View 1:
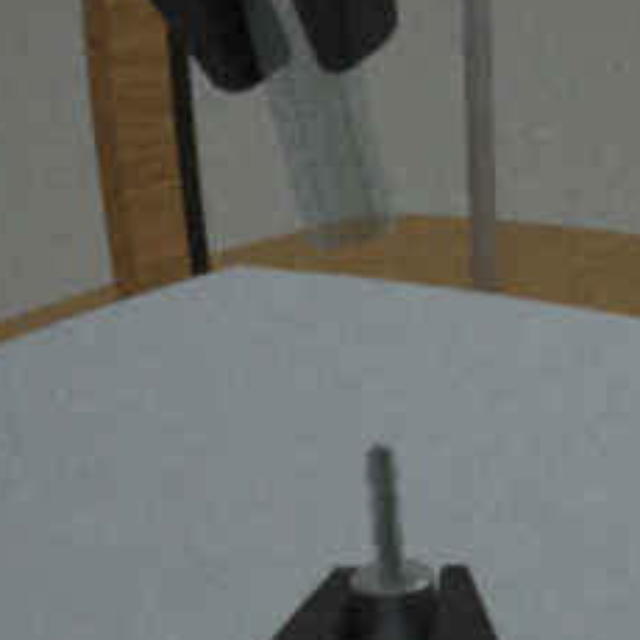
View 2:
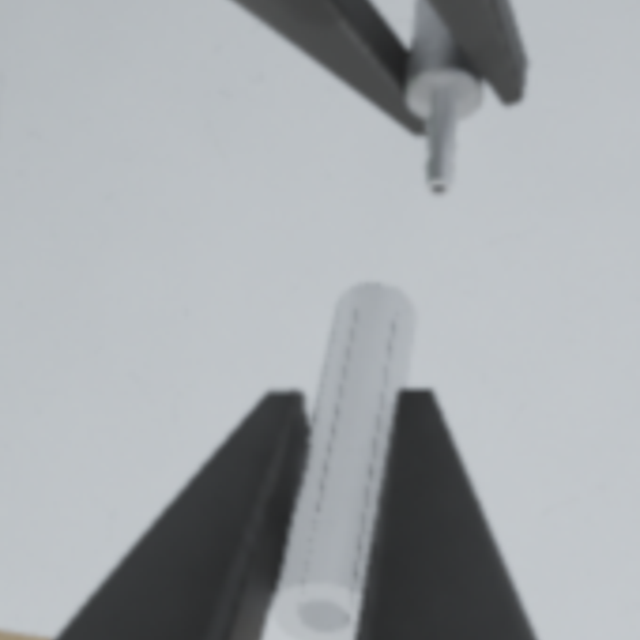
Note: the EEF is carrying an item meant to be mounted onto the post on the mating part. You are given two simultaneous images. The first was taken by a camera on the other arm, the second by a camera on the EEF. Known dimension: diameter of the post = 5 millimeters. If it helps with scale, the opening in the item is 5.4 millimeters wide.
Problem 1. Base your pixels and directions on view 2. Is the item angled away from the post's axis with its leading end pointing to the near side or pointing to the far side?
Far side

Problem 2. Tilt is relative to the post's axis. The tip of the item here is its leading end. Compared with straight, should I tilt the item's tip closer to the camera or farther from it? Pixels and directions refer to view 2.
Closer to the camera.

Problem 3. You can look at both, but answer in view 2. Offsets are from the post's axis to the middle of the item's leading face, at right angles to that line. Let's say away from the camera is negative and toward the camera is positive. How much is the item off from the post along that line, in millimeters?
+9.3 mm

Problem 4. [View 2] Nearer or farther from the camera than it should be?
nearer

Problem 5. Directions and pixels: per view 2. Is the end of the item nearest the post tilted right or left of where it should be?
right

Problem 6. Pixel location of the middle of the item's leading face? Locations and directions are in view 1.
[352, 234]

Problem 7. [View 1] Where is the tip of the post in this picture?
[379, 447]

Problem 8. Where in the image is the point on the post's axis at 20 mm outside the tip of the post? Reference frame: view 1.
[369, 305]

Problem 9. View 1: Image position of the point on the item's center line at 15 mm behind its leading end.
[322, 116]

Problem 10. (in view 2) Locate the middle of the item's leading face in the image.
[376, 314]

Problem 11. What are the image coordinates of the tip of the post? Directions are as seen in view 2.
[438, 189]

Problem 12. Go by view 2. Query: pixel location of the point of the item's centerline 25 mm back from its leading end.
[352, 445]

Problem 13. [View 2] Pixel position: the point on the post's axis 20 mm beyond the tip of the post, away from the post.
[432, 295]

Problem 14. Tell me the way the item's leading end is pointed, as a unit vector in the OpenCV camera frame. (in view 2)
[0.01, -0.69, 0.72]

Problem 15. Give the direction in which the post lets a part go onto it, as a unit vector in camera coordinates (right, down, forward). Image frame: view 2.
[0.00, -0.88, 0.48]

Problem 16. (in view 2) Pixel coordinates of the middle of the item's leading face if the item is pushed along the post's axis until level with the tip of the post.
[391, 144]

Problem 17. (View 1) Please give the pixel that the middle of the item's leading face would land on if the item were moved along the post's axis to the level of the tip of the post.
[370, 473]

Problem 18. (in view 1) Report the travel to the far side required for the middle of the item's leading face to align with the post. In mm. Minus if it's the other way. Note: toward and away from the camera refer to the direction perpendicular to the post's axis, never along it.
+11.9

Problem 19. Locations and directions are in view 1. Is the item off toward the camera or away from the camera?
toward the camera
